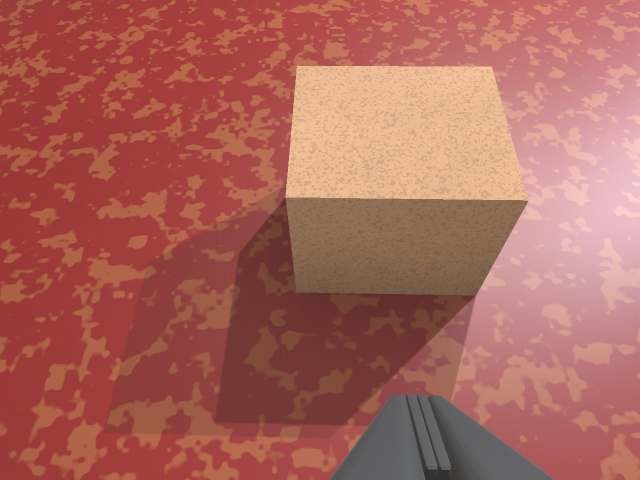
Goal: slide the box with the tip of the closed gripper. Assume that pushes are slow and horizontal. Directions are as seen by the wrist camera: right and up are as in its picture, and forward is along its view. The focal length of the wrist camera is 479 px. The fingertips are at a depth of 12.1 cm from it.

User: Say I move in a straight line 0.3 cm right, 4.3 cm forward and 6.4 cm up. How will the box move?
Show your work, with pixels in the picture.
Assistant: The push goes from [414, 423] to [397, 189].
In the picture, it goes mostly up.
The center of mass is at [389, 184]. Projected to the push's height, it's at [395, 148].
The push's line passes through the center of mass.
Pushing up, through the center of mass, slides it with almost no turn.
Answer: It slides along with almost no turn.
